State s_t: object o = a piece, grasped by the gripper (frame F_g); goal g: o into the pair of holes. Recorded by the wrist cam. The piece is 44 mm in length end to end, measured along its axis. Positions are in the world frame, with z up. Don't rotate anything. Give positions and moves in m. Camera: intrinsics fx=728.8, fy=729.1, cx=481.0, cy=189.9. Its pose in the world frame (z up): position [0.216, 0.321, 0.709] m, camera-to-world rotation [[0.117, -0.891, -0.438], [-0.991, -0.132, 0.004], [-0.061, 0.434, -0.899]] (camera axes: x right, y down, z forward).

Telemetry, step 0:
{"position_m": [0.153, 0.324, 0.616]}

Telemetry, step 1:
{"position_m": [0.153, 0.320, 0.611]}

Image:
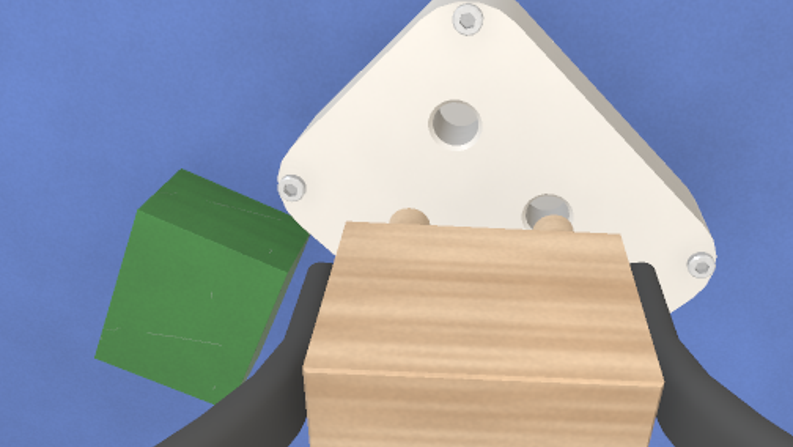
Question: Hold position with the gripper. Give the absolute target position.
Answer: [0.153, 0.320, 0.611]
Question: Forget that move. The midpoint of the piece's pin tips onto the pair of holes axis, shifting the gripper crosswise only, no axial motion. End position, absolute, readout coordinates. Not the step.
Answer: [0.159, 0.317, 0.611]
